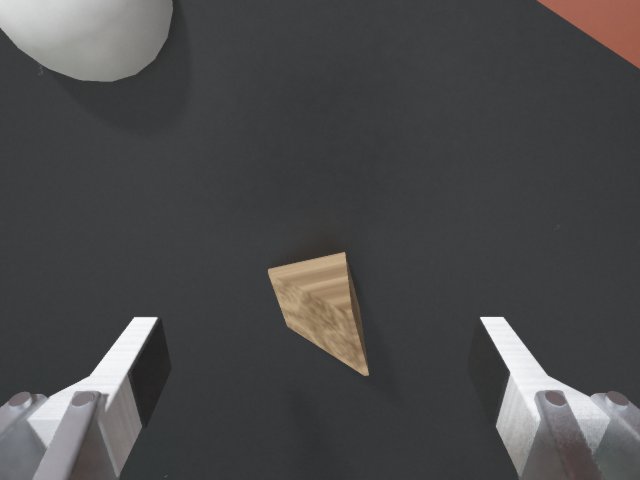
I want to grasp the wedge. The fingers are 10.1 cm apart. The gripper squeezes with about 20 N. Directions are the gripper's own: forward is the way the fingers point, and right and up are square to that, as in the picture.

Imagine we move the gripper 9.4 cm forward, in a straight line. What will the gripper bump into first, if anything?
The table

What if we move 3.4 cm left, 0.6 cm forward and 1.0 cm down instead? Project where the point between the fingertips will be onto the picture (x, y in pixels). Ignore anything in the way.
[223, 353]

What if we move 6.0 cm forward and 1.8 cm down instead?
[319, 288]

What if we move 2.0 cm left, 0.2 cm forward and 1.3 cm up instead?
[255, 308]

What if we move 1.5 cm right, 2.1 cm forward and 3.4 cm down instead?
[355, 372]
